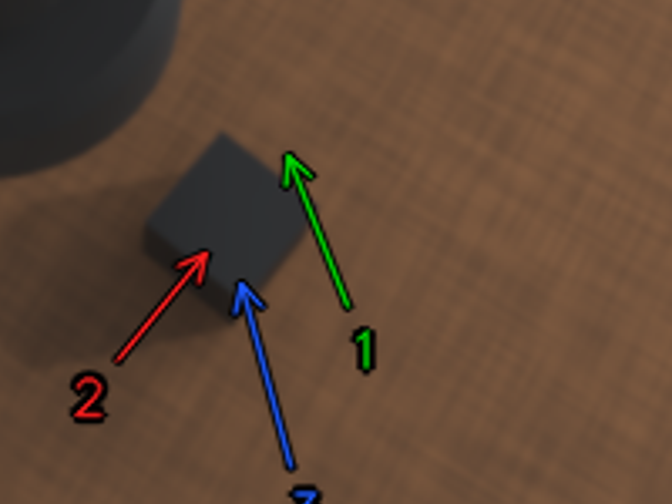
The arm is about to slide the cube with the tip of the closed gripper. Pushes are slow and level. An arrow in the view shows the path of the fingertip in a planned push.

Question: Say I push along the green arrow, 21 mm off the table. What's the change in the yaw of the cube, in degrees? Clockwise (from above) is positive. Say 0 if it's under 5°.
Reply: -45
